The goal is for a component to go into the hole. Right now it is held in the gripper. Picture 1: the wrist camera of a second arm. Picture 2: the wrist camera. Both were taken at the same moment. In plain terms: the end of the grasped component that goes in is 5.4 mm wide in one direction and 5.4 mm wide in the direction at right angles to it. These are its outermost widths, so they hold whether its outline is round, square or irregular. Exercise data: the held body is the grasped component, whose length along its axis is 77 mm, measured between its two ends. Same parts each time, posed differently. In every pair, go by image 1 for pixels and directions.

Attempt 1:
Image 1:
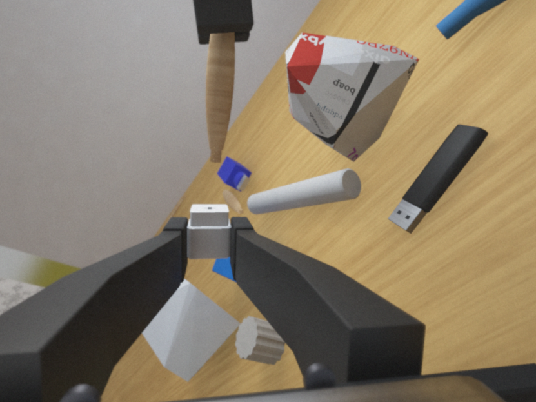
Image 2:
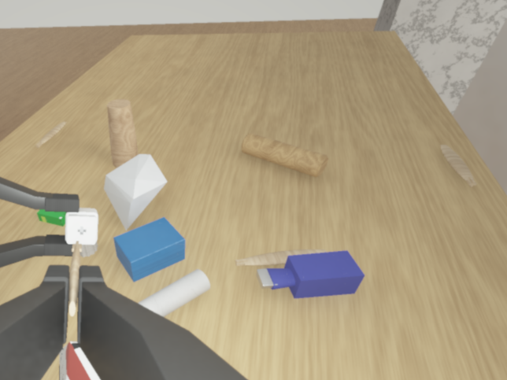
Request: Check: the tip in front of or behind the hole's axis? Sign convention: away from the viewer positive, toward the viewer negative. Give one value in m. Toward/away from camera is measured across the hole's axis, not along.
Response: -0.0028
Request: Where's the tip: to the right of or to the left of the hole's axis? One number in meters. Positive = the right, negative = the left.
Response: 0.0027
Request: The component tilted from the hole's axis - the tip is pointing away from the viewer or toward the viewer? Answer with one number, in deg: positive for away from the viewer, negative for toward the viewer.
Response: 1
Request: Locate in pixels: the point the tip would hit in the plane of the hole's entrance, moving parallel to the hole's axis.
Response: (214, 209)

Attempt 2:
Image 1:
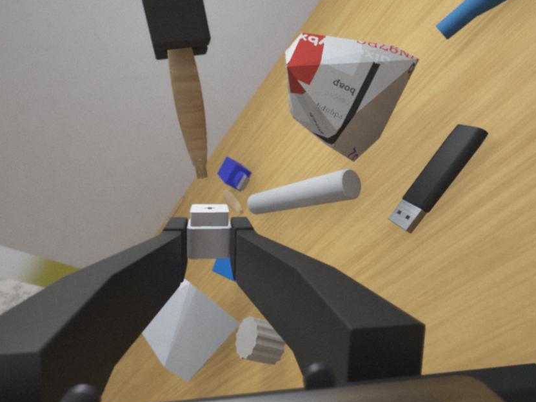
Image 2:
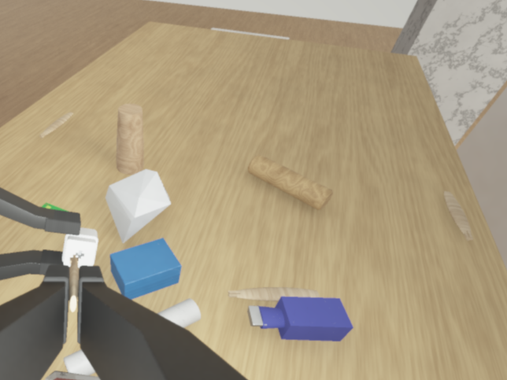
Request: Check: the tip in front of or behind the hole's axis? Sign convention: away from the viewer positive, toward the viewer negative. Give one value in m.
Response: -0.0040
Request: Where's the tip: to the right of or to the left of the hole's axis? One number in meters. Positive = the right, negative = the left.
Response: -0.0039
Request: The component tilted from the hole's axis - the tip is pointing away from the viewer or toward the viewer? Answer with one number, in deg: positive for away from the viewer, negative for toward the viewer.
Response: 0
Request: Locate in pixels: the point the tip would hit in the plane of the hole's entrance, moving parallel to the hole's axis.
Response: (202, 209)

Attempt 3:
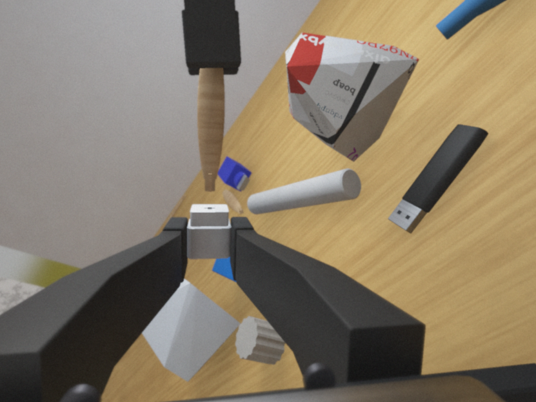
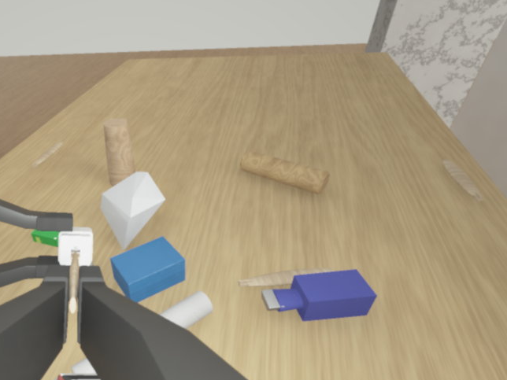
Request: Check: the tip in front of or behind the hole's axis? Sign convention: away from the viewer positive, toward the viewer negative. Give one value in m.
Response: 0.0000
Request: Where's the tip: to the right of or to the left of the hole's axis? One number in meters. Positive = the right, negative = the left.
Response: 0.0000
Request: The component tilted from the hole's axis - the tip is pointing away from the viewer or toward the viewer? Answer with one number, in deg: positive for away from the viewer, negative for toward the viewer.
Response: 0
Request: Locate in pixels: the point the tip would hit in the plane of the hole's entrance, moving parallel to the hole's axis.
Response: (209, 208)
